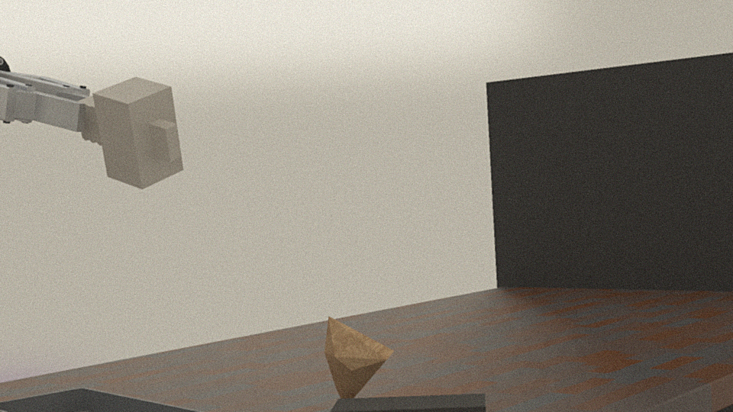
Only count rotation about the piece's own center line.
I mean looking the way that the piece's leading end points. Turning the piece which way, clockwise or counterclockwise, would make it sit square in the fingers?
Counterclockwise
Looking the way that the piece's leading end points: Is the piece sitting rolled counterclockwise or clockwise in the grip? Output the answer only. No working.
Clockwise
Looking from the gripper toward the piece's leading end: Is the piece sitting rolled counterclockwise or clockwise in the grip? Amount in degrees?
Clockwise, 20°
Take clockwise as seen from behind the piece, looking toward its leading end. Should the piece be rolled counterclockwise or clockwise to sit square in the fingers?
Counterclockwise
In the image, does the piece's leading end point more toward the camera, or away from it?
Toward
